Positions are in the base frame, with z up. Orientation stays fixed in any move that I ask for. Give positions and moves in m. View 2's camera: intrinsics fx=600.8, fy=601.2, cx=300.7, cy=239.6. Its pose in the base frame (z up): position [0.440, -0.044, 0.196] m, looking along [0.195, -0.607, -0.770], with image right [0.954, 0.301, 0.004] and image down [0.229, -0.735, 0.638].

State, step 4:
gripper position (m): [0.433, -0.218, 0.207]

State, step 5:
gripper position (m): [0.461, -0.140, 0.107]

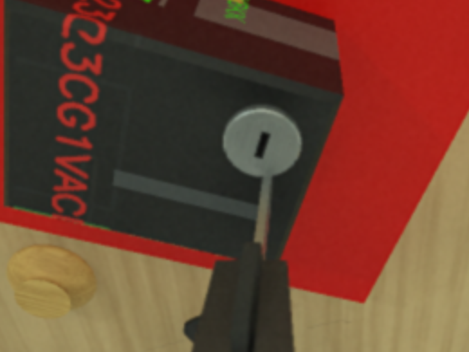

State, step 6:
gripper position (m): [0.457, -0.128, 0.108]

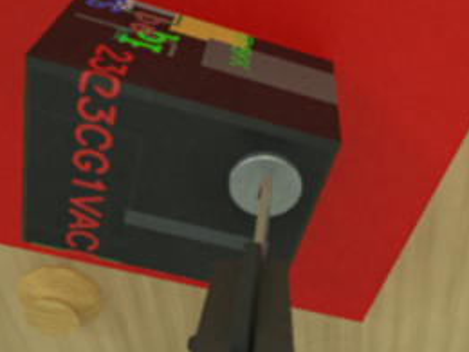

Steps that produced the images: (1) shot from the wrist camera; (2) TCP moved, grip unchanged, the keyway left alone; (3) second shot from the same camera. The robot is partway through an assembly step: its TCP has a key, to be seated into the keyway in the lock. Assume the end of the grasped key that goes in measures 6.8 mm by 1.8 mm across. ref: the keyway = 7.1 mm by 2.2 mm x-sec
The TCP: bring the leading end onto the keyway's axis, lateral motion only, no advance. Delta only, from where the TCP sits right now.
[0.000, -0.004, 0.000]
